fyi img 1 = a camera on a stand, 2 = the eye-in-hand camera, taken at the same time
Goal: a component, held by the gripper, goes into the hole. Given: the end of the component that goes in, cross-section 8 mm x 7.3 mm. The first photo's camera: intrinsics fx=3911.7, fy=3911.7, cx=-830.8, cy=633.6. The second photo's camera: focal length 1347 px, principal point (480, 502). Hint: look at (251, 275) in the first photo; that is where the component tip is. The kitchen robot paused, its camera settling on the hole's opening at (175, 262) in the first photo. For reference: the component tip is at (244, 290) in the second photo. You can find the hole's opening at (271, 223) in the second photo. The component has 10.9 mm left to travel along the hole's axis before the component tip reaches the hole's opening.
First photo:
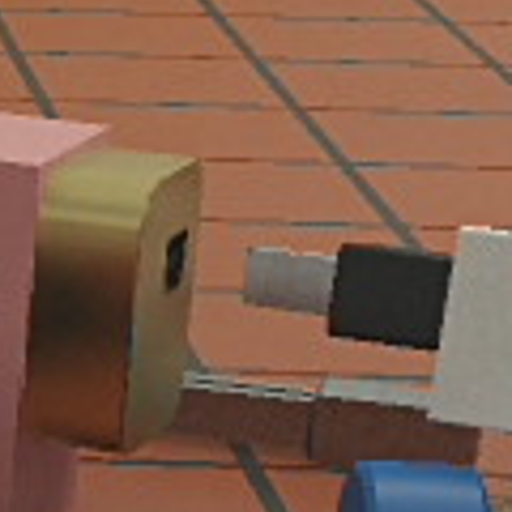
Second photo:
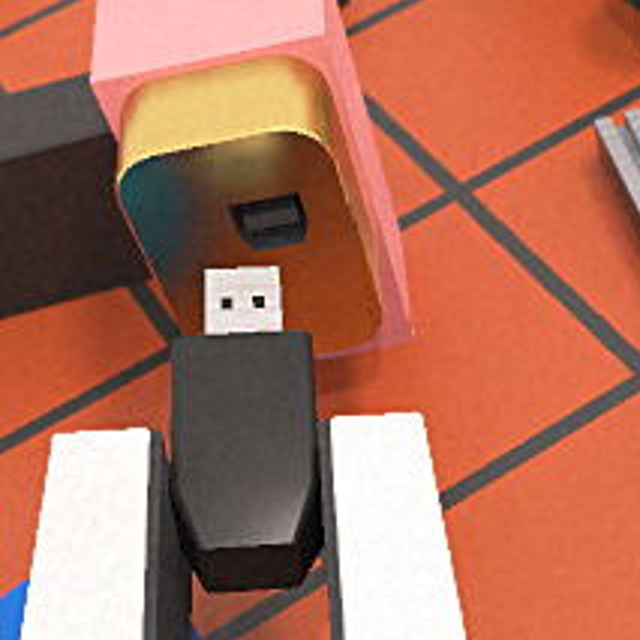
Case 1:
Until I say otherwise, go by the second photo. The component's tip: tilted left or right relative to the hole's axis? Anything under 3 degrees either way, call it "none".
none
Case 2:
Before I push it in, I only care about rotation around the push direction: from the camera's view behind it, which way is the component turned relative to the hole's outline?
Clockwise
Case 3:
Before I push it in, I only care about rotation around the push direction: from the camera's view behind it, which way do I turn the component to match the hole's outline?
Counterclockwise
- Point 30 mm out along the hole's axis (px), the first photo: (407, 295)
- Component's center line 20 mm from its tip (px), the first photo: (408, 297)
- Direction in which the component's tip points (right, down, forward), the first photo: [-0.86, -0.18, 0.48]
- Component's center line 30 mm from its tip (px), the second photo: (249, 499)
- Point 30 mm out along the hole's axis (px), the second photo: (279, 414)
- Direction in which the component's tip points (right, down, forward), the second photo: [-0.12, -0.80, 0.59]
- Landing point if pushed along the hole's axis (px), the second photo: (243, 225)
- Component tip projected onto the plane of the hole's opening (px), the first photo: (167, 263)
